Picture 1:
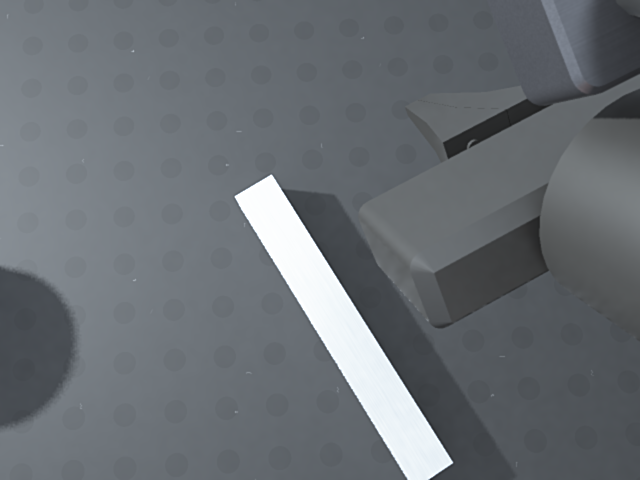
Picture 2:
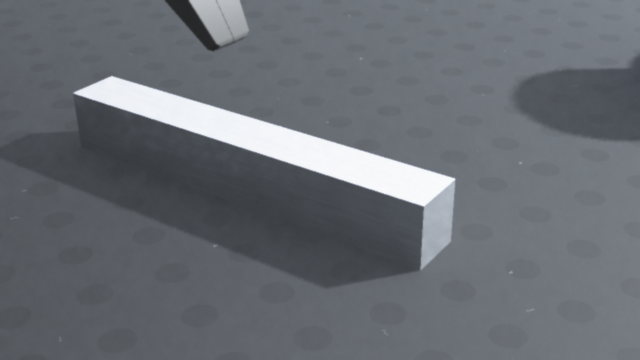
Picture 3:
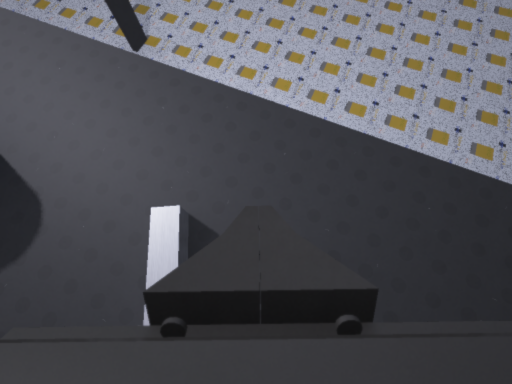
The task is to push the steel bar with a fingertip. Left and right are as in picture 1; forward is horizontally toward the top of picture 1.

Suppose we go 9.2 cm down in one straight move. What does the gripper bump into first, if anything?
Nothing
